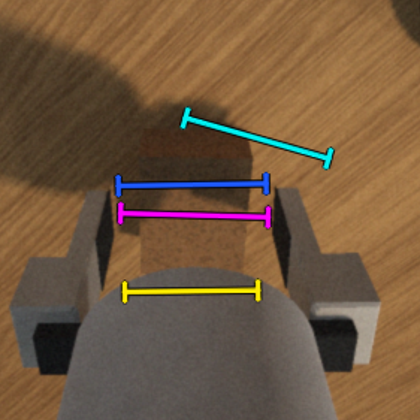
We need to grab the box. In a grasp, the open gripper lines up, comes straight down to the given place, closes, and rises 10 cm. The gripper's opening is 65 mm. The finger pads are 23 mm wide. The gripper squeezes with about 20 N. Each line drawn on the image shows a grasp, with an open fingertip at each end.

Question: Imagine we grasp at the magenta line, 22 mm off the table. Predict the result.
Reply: It's held firmly, and lifts cleanly.
